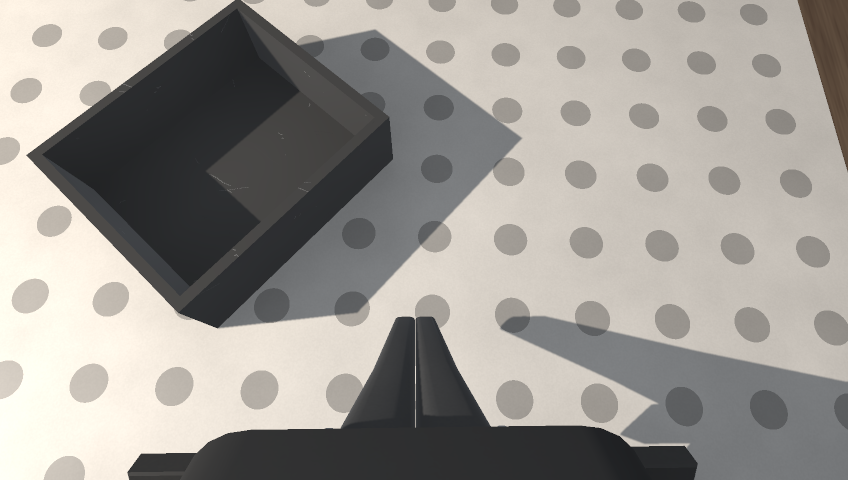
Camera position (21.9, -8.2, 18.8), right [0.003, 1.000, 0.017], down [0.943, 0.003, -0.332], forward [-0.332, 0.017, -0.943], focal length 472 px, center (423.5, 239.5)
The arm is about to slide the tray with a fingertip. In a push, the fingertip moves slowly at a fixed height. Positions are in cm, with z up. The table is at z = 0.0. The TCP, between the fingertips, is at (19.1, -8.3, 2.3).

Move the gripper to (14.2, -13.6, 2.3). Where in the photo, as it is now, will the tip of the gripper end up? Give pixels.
(275, 193)

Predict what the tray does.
It slides along with almost no turn.
